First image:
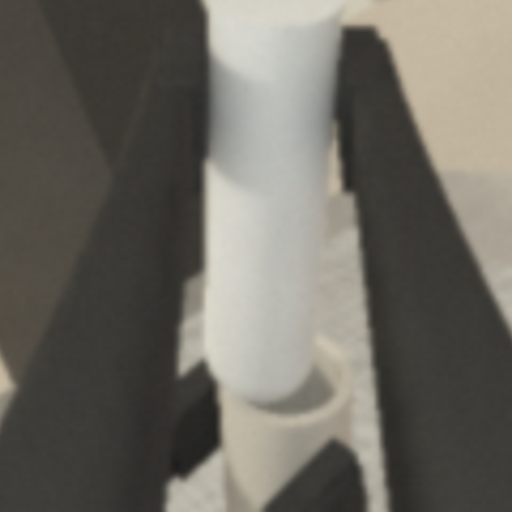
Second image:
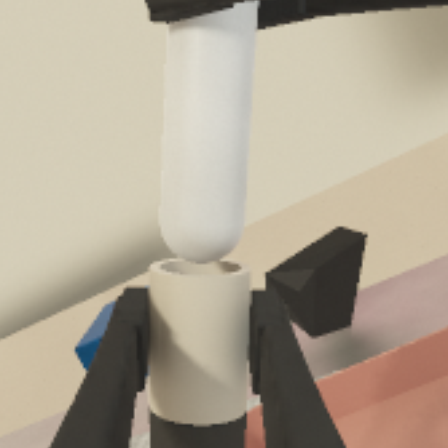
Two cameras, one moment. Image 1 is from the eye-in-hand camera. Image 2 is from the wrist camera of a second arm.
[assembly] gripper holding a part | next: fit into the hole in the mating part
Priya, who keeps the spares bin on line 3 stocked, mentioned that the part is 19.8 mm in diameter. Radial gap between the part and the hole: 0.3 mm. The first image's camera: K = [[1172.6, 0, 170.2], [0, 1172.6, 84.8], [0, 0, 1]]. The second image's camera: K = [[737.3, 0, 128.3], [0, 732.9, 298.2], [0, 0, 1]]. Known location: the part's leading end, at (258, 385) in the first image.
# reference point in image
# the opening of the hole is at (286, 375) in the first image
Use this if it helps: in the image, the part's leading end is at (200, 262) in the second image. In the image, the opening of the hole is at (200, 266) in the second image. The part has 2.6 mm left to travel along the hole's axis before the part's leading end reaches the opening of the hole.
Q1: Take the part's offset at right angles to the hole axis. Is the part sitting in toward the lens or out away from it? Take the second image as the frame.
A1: in
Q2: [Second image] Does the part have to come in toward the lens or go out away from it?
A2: out
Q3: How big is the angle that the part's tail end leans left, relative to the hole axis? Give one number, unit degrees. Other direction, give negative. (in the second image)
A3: -2
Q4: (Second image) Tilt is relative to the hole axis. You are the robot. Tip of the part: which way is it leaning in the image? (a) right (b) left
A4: b
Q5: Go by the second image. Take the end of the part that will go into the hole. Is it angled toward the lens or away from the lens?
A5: Toward the lens
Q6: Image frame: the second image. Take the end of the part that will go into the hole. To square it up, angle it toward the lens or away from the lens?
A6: Away from the lens
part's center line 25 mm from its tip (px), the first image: (263, 279)
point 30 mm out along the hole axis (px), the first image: (285, 249)
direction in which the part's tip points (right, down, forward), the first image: [0.00, 0.86, 0.51]
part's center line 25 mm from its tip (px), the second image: (205, 155)
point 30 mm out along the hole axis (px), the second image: (201, 143)
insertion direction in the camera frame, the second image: [0.01, 0.97, 0.24]
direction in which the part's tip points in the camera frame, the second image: [-0.03, 0.98, 0.21]
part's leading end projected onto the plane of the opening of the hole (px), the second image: (199, 272)
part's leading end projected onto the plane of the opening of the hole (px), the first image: (258, 395)
